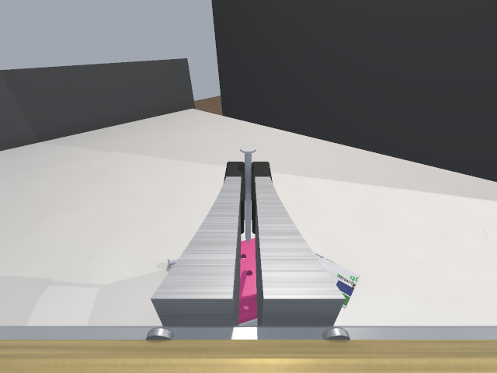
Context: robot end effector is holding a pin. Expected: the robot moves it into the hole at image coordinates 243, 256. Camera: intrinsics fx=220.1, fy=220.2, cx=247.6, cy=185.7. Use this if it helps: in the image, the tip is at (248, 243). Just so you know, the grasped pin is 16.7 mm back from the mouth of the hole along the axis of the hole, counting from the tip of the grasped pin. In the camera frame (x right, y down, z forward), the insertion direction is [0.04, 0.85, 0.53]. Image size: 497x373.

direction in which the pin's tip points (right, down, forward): [0.00, 0.83, 0.56]
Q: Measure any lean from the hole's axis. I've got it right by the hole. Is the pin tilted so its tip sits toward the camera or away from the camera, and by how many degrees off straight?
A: Tip away from the camera, 2.2°
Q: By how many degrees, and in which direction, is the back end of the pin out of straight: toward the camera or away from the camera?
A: 2.2°, toward the camera
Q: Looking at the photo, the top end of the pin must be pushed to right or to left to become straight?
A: left
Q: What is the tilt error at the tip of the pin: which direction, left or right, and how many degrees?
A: Left, 2.0°
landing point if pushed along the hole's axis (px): (248, 260)
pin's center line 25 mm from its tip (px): (248, 214)
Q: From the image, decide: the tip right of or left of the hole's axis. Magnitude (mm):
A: 3.8 mm right
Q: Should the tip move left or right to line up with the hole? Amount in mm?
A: 3.8 mm left
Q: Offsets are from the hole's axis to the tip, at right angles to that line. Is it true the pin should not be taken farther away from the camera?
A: No
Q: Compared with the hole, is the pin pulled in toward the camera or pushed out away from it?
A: Pulled in
